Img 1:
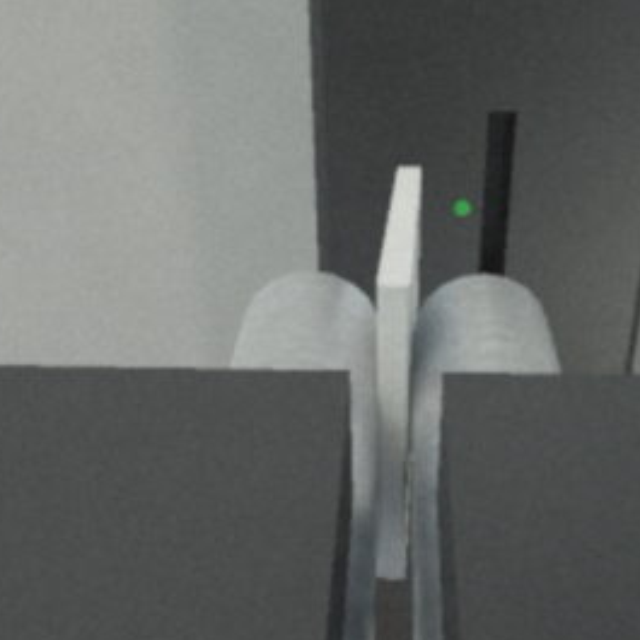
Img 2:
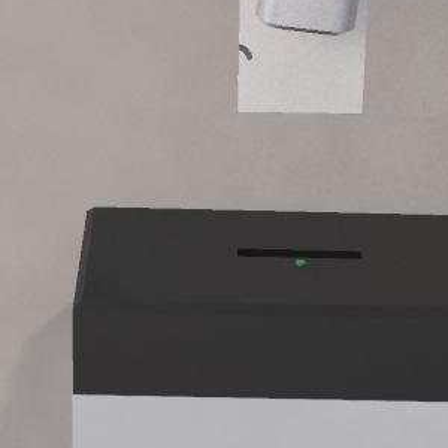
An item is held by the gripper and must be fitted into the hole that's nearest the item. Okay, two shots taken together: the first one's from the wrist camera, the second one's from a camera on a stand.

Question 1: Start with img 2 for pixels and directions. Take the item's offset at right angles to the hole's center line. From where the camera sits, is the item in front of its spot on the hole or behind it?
in front
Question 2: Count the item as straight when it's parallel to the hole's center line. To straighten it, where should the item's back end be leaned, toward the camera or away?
It should be leaned away from the camera.
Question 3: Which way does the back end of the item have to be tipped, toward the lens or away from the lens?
Away from the lens
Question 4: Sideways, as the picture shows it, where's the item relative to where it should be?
Too far left
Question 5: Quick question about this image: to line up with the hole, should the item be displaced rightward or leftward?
It should be displaced rightward.
